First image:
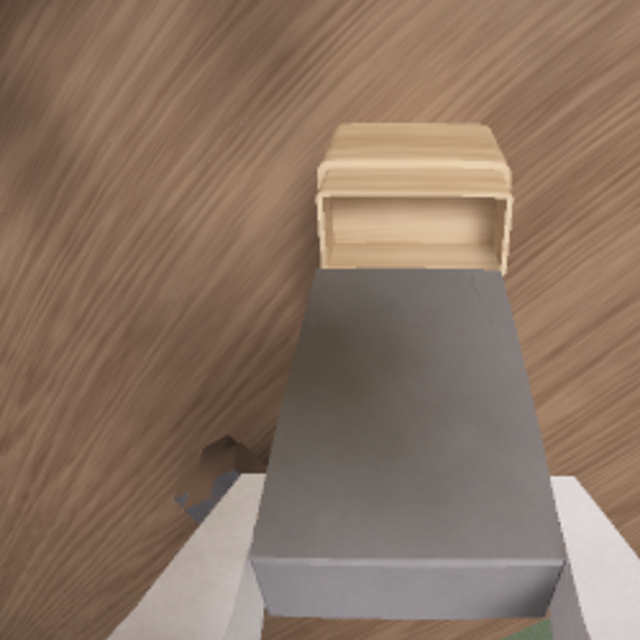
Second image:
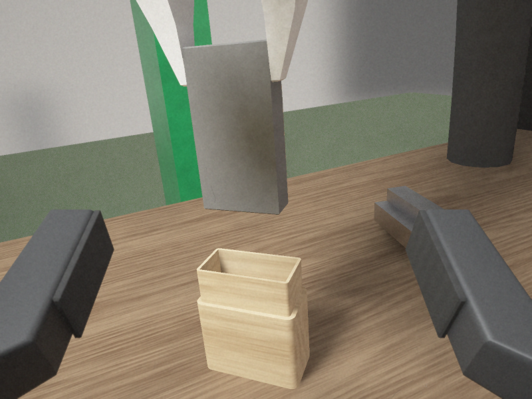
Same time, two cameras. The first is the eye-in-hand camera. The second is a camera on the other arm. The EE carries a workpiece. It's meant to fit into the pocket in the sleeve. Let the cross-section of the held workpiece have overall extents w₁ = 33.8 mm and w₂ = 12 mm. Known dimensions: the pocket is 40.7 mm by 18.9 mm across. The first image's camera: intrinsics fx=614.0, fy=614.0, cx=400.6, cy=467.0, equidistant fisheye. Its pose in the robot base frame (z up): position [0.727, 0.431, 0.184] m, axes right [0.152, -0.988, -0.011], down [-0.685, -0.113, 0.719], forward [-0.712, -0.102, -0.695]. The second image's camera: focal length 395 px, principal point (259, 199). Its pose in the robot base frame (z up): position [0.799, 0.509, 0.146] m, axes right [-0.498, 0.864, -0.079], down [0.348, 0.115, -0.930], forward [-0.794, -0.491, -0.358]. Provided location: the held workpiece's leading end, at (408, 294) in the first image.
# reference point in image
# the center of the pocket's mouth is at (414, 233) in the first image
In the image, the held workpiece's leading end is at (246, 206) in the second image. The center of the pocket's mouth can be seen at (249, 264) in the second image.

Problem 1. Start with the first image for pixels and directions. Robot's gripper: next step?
It's lined up and straight, so guide it straight in.
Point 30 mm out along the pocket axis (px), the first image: (415, 299)
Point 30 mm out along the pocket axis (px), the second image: (242, 202)
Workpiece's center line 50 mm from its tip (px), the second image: (233, 84)
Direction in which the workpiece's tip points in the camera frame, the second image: [0.08, 0.93, 0.36]
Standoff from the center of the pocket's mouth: 2.81 cm
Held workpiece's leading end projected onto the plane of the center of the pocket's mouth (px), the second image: (251, 264)
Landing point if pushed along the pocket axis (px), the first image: (408, 234)

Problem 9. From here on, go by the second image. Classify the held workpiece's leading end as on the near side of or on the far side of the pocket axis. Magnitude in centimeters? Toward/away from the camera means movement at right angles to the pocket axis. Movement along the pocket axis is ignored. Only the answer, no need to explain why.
Near side, 0.05 cm
